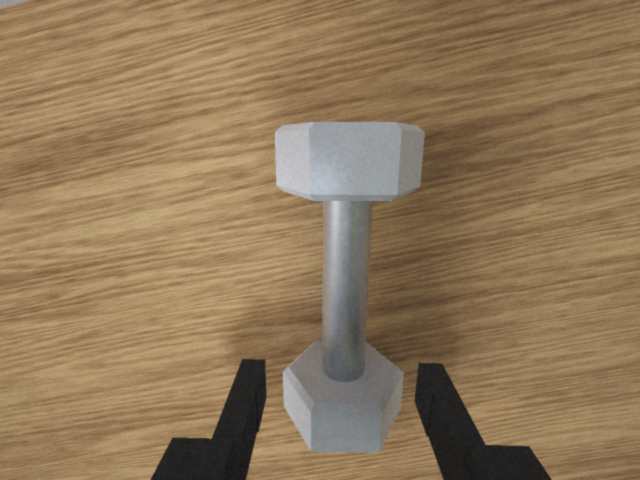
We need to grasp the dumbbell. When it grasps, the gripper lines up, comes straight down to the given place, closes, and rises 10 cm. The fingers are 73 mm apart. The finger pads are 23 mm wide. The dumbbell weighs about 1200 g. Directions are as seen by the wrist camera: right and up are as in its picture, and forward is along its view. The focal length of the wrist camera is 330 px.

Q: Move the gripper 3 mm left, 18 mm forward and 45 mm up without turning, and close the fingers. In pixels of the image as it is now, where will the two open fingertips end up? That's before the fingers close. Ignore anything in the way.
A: (266, 280) and (401, 283)

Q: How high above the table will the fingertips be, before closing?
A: 26 mm

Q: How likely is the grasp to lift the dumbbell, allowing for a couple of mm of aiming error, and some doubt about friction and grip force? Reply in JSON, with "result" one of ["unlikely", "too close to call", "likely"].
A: {"result": "likely"}
